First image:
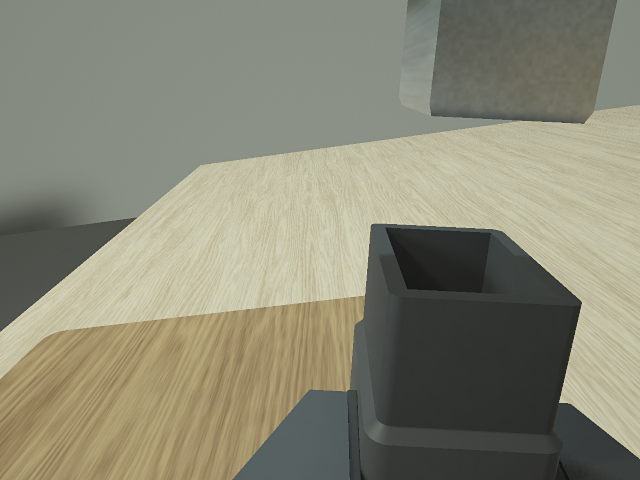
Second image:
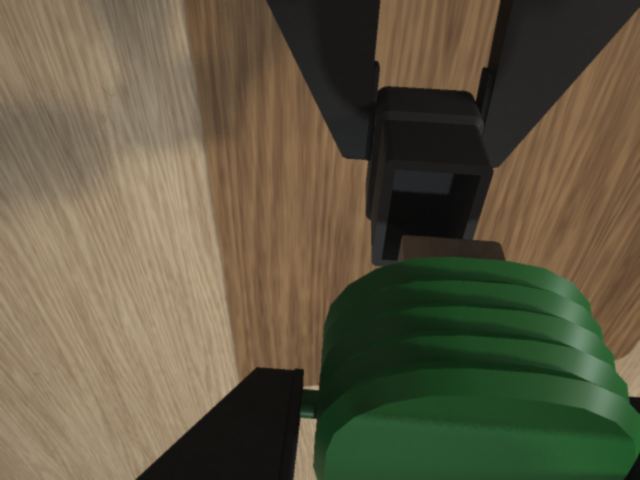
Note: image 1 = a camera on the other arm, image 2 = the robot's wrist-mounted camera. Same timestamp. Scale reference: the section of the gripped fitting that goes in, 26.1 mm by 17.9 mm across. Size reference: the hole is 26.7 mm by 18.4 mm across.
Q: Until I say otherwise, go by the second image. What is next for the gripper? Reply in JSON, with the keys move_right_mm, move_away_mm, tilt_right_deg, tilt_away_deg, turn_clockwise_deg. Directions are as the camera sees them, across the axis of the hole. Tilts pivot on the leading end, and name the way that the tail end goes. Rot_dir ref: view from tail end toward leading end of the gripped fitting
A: {"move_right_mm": 0.1, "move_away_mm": -0.1, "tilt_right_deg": 0, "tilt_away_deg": 0, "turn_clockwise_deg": 0}

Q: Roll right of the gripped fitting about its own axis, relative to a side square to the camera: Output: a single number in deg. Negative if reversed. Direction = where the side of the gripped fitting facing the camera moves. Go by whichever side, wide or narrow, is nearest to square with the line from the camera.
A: +16

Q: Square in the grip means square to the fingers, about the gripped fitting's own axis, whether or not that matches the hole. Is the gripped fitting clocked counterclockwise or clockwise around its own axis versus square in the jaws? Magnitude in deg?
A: 0°
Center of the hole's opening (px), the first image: [456, 256]
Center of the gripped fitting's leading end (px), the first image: [476, 112]
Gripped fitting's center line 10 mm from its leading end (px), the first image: [487, 32]
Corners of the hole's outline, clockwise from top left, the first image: [384, 227], [491, 232], [558, 296], [407, 289]
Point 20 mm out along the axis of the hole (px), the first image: [475, 117]
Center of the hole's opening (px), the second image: [427, 220]
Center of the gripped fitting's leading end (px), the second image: [436, 284]
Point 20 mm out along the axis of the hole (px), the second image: [436, 282]
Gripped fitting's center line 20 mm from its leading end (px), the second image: [449, 368]
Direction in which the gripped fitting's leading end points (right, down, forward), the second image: [0.07, -0.65, 0.76]
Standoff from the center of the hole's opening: 20.6 mm
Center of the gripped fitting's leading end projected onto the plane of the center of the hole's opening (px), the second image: [427, 221]
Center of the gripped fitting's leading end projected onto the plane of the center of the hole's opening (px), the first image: [456, 255]
